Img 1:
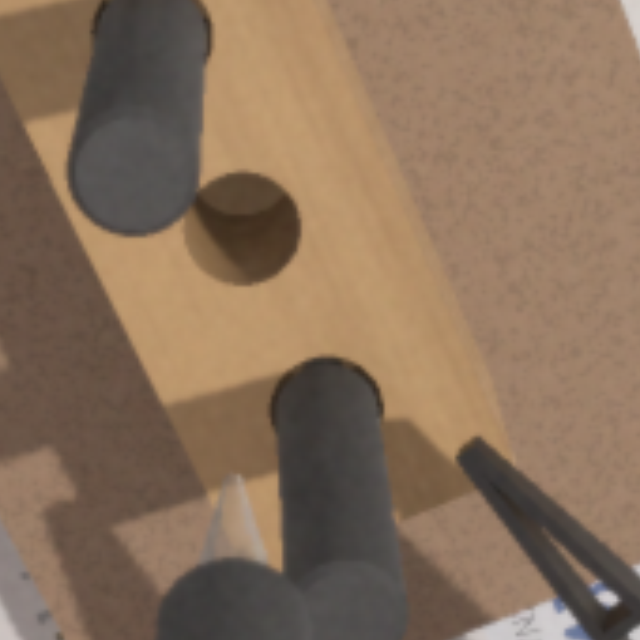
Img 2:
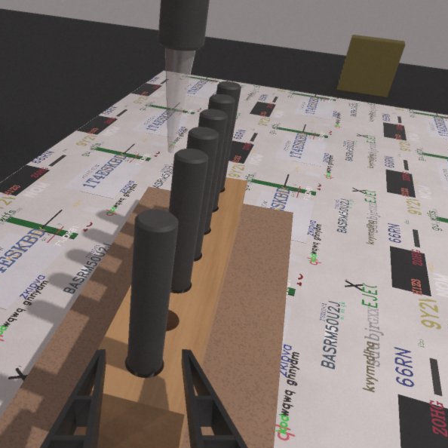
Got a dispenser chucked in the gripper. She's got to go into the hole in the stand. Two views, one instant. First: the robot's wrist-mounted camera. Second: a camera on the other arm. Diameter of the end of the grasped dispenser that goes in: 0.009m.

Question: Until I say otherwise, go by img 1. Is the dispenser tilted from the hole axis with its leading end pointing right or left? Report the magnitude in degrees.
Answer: 0 degrees
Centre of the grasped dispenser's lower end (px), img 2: (170, 151)
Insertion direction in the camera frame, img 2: [-0.06, 0.79, 0.61]
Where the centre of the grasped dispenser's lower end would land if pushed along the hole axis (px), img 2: (154, 322)
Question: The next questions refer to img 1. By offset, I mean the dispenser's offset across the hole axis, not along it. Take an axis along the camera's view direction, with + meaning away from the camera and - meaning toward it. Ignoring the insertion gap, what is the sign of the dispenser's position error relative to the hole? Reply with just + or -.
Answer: +
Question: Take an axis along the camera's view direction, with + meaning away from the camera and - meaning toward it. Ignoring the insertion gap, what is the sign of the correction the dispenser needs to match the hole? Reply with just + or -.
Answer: -
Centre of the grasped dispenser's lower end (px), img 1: (233, 481)
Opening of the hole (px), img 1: (242, 229)
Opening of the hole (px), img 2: (161, 319)
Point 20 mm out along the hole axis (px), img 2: (165, 281)
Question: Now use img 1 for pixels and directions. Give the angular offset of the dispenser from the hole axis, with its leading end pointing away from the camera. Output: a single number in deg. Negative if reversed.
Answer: 0
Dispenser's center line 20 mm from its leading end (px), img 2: (176, 88)
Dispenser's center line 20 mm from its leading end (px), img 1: (233, 566)
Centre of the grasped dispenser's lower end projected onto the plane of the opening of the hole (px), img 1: (233, 255)
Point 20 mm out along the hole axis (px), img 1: (243, 278)
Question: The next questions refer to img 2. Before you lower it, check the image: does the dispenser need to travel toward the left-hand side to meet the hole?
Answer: No
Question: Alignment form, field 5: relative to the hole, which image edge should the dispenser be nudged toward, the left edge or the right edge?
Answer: Right edge
